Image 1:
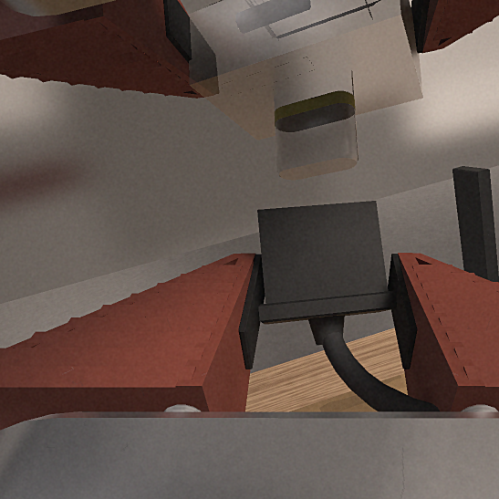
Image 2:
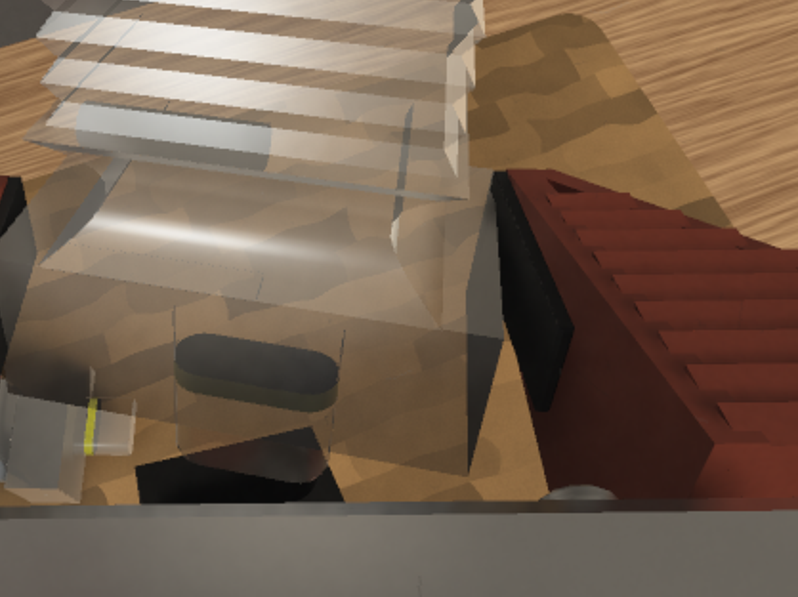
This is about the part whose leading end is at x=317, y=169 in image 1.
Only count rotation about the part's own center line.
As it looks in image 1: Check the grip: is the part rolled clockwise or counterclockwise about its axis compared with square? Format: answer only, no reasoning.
counterclockwise
